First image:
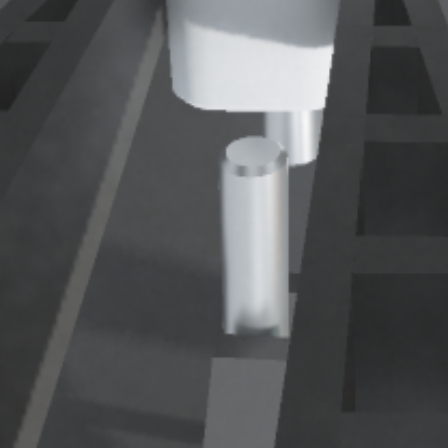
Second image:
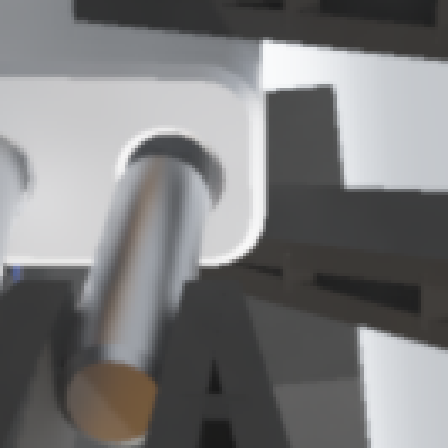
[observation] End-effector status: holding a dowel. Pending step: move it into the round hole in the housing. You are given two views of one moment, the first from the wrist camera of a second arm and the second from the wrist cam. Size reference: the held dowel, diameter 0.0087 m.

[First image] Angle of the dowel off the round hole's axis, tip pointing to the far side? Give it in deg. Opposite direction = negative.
-3
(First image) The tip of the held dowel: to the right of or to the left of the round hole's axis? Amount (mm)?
left, 2.8 mm
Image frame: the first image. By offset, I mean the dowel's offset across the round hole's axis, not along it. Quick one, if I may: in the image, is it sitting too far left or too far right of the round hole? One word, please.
left
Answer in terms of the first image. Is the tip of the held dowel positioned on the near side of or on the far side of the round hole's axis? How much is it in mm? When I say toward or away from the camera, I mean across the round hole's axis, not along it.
far side, 0.6 mm
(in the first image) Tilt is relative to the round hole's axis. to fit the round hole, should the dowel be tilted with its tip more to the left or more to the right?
left
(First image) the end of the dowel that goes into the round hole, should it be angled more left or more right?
left
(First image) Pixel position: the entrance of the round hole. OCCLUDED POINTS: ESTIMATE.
(272, 79)
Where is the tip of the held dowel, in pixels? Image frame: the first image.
(253, 151)
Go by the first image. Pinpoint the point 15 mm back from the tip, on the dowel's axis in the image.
(254, 247)
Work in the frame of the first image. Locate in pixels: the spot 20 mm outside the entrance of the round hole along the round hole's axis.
(277, 218)
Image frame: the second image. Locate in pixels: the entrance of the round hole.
(170, 178)
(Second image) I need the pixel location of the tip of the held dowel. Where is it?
(163, 196)
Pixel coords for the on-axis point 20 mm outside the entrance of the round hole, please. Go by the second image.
(160, 273)
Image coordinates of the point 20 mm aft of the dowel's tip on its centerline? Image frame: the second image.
(140, 292)
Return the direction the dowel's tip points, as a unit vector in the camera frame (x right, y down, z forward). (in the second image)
[-0.05, -0.52, 0.85]
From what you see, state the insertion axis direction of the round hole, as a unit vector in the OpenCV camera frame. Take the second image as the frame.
[-0.09, -0.55, 0.83]
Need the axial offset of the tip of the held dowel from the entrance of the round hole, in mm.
10.2 mm
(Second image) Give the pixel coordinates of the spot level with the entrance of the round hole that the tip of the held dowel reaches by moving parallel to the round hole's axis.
(167, 152)
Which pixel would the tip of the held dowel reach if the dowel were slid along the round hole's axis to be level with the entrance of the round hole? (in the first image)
(249, 79)
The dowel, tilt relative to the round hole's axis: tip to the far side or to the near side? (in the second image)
far side
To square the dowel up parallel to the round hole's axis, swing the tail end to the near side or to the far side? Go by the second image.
far side
